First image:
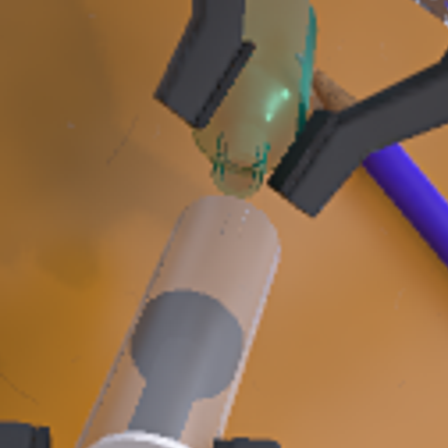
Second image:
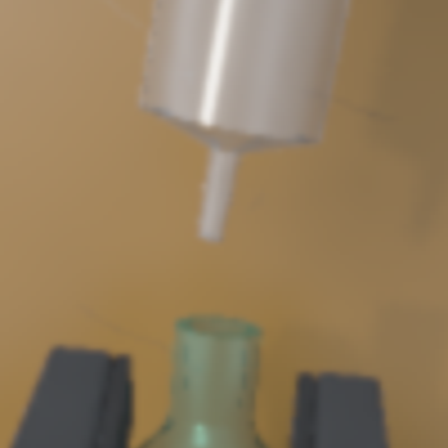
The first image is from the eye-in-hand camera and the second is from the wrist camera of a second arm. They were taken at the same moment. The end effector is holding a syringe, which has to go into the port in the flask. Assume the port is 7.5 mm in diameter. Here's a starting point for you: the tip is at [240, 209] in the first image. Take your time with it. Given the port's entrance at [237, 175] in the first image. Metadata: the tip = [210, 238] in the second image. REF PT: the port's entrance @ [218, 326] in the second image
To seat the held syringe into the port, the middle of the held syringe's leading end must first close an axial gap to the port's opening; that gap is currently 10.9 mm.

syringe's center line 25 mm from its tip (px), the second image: [248, 21]
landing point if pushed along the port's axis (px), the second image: [203, 325]
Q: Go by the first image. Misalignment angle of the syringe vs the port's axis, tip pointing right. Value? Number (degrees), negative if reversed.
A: +6
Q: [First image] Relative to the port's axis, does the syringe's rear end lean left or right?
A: left
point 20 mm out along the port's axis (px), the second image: [231, 162]
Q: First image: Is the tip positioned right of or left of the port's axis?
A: right
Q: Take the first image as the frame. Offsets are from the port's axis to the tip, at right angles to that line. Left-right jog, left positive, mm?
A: 2 mm
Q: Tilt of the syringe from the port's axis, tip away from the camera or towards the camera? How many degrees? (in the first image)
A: 0°
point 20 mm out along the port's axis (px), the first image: [227, 230]
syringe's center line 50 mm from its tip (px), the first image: [180, 363]
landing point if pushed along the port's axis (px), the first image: [245, 180]
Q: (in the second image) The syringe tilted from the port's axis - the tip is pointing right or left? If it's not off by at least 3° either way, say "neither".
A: left
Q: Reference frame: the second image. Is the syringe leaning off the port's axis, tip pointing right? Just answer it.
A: no
